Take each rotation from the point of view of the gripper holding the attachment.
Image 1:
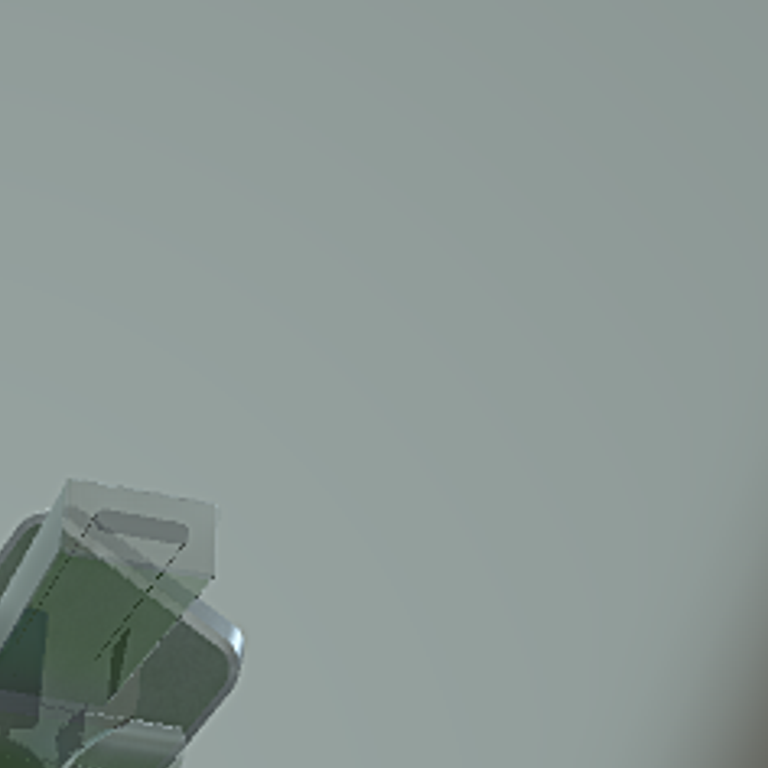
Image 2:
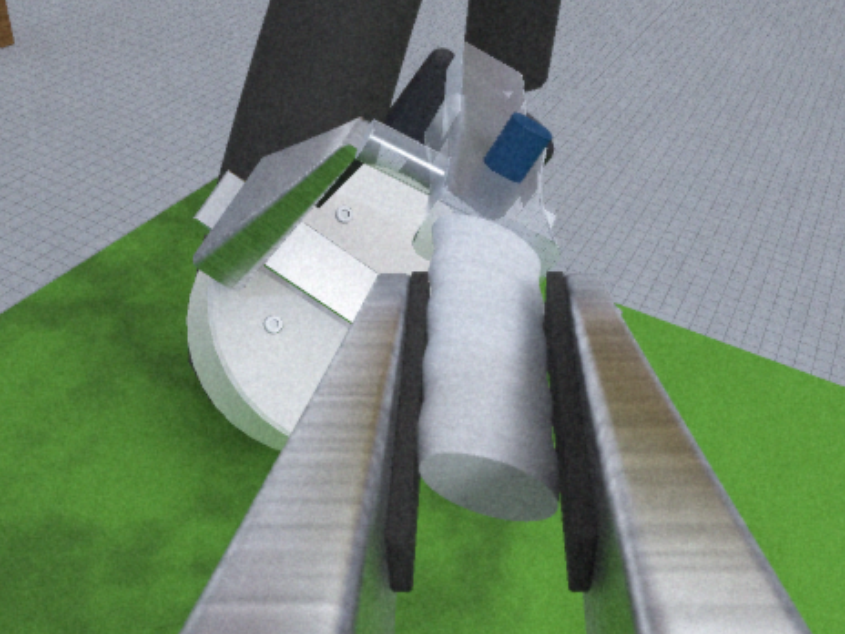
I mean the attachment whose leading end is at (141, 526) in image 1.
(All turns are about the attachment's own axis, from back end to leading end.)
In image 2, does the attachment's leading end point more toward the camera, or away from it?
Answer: away
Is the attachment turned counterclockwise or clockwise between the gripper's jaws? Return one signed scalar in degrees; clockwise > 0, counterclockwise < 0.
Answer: 30
